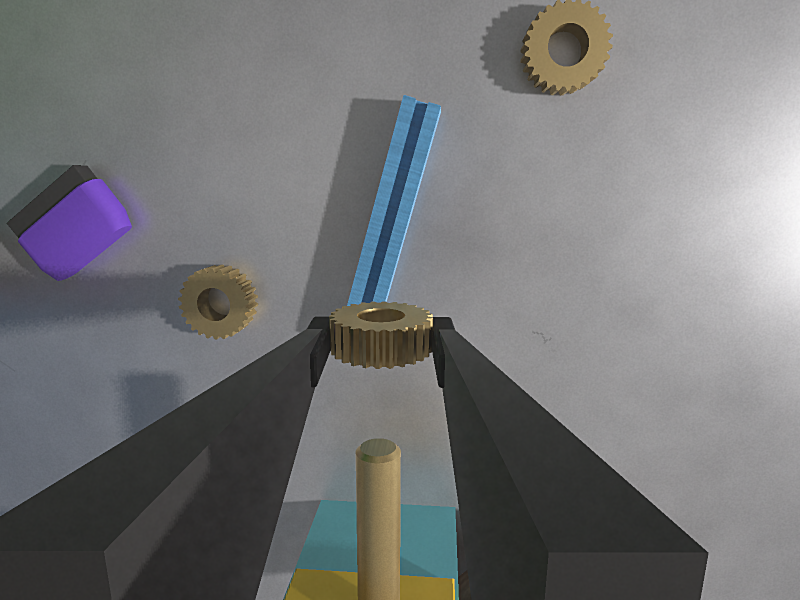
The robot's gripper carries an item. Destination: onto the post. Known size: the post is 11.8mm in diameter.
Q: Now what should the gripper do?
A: Tilt the item's rear end 2.4° farther from the camera, pivoting on its leading end. Shift the item 0.9 mm left and 3.7 mm closer to the camera. Then slide it straight on.
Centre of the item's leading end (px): (381, 349)
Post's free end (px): (378, 447)
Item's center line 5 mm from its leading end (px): (381, 330)
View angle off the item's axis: 69.3°
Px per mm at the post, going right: 3.9
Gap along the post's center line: 25.4 mm
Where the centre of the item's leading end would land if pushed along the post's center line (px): (381, 440)
